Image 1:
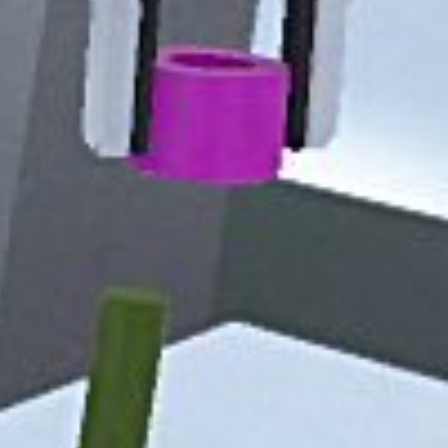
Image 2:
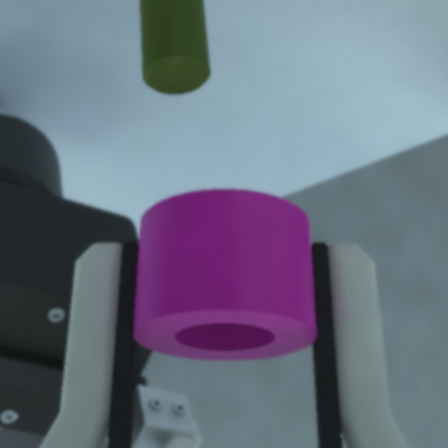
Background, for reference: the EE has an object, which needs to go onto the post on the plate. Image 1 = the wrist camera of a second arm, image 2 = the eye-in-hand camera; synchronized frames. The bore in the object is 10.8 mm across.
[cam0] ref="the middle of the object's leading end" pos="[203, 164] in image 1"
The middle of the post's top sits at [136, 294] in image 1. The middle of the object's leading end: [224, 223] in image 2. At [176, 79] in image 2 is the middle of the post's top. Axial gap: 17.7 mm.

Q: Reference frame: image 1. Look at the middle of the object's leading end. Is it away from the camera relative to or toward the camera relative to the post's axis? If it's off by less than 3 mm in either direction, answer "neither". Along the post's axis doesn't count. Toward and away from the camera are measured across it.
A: neither
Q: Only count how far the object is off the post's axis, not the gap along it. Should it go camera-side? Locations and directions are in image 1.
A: No.
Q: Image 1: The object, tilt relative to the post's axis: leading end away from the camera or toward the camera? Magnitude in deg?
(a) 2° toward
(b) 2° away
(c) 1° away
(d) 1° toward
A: b
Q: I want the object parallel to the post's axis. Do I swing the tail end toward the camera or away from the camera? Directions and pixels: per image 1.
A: away
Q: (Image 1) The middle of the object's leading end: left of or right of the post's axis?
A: right
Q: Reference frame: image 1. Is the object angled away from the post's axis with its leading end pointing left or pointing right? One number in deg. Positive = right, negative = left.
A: 5
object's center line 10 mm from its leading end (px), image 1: [209, 85]
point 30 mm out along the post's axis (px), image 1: [174, 58]
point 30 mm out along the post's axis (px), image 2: [193, 324]
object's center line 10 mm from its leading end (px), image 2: [224, 309]
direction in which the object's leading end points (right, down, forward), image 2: [0.01, -0.82, 0.57]
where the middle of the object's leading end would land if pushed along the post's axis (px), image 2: [212, 93]
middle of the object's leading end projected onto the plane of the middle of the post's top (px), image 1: [180, 304]
